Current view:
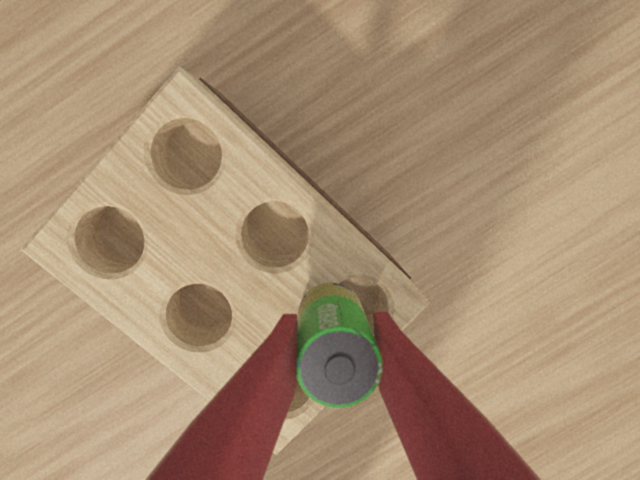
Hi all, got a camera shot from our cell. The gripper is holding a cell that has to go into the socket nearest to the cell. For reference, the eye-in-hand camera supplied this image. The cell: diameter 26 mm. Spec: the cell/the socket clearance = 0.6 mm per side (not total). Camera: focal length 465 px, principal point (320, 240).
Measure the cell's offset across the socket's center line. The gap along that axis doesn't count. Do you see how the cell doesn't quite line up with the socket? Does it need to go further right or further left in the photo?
It needs to go further right.
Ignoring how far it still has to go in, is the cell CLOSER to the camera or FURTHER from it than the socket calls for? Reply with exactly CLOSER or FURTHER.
CLOSER
